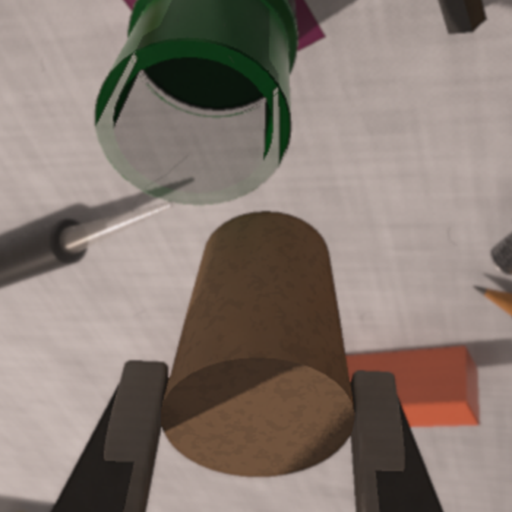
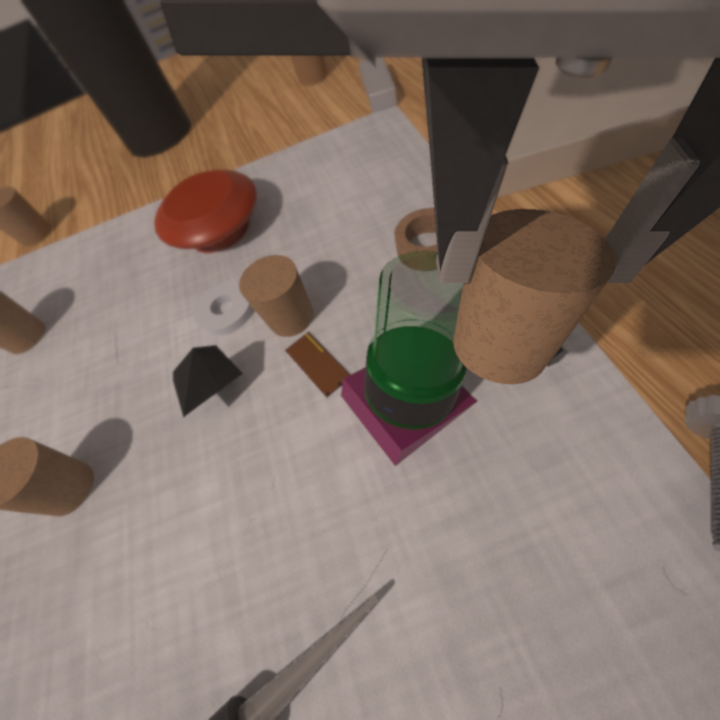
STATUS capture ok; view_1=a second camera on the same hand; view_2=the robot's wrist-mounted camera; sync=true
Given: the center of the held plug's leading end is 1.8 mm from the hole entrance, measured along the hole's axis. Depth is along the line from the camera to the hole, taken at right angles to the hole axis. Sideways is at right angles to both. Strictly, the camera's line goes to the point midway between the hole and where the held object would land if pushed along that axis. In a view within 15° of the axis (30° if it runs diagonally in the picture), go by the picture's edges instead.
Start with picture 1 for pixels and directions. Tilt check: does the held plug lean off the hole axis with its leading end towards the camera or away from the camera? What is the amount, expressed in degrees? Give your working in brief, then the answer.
If it were straight, the held plug would be seen about 44° from end-on
It's seen about 45° from end-on
Its rear end leans 45 - 44 = 1° away from the camera, so its leading end points towards the camera
Answer: 1 degree towards
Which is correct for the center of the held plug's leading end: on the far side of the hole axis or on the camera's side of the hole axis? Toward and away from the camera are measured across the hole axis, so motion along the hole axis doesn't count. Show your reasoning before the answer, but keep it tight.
Picture 1: leading end at x=266, y=260, hole at x=194, y=129
Picture 2: leading end at x=499, y=346, hole at x=432, y=282
Let g be the gap along the axis, d the offset away from picture 1's camera, and s the offset to the right in picture 1
s ≈ 16.0 mm
In picture 1 it looks 22.5 mm out along the axis: 0.54 g + 0.84 d - 0.12 s = 22.5
In picture 2 it looks -13.7 mm out along the axis: 0.78 g - 0.61 d + 0.13 s = -13.7
Solving: g = 1.7 mm, d = 28.0 mm
Answer: Far side
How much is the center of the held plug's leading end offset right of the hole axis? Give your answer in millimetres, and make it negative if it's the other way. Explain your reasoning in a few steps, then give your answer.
Leading end at x=266, y=260, hole at x=194, y=129
Gap along the axis ≈ 1.8 mm
Pushed straight in, it lands at x=266, y=253
Its miss has a component of 84.6 px right
Scale that way ≈ 5.29 px/mm
Offset = 84.6 / 5.29 = 16.0 mm
Answer: 16.0
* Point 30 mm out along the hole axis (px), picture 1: x=166, y=248
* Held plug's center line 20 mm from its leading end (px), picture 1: x=262, y=347
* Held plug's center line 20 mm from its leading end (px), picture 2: x=523, y=292
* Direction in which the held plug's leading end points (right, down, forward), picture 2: [0.00, 0.63, 0.78]
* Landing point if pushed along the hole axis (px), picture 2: x=498, y=350
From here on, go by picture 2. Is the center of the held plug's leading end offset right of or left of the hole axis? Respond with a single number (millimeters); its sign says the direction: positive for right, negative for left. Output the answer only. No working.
24.2
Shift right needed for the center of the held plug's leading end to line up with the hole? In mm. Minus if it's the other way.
-24.2
